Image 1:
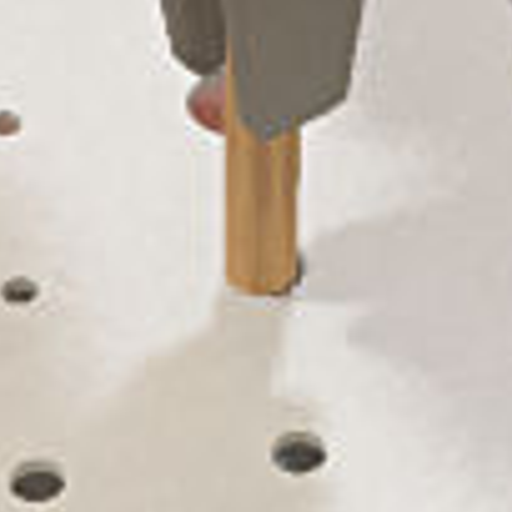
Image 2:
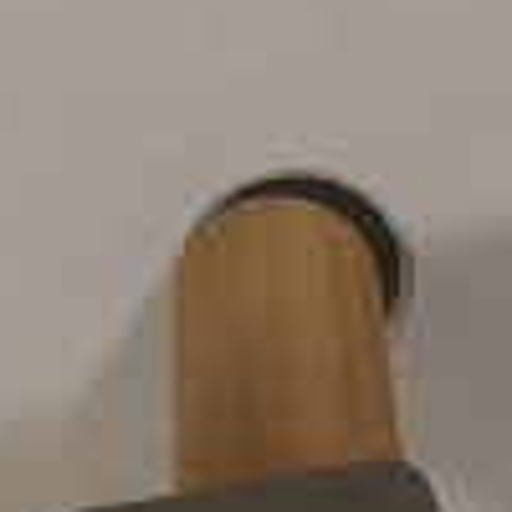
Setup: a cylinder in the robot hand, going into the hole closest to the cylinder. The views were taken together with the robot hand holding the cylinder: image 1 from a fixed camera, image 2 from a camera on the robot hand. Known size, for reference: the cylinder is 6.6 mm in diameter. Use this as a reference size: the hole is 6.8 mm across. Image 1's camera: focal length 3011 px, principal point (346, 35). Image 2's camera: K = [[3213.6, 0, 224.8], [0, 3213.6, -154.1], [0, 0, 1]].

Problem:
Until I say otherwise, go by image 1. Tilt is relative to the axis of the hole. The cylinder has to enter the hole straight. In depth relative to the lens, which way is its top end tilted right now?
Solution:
Toward the lens
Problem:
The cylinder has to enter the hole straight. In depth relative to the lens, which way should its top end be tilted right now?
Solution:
Away from the lens
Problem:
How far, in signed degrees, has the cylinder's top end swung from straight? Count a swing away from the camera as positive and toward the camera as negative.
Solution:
-2°
